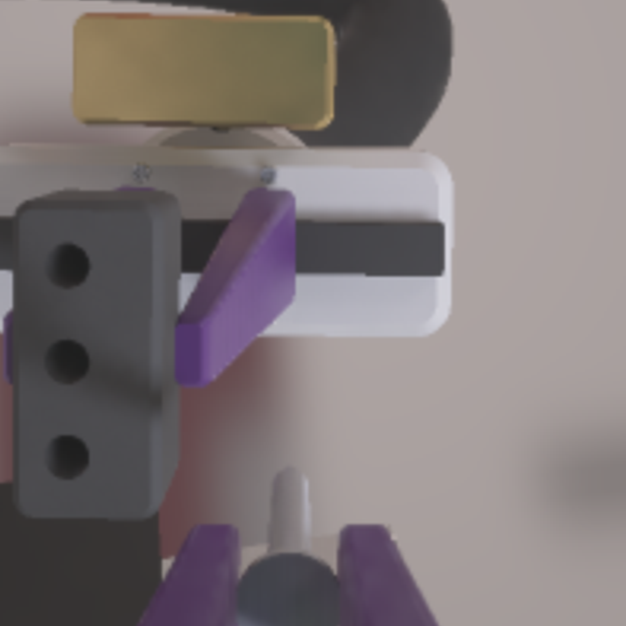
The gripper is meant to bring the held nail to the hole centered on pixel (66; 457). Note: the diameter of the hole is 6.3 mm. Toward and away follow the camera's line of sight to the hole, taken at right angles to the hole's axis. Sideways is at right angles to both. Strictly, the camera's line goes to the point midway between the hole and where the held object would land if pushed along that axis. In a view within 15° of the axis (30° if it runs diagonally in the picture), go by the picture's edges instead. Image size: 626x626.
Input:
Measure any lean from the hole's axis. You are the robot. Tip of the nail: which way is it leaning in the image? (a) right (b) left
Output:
b
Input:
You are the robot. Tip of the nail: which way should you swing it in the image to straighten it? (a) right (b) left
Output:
a
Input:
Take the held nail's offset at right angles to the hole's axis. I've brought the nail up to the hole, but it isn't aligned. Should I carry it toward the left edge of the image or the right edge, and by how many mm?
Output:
The left edge, 28.4 mm
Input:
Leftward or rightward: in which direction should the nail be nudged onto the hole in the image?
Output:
Leftward
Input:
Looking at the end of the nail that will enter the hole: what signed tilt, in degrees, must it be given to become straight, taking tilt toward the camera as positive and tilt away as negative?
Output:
2°
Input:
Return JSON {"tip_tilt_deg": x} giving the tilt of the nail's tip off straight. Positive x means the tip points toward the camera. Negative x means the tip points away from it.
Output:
{"tip_tilt_deg": -2}
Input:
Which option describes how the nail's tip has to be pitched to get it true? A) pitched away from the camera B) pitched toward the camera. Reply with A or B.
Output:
B
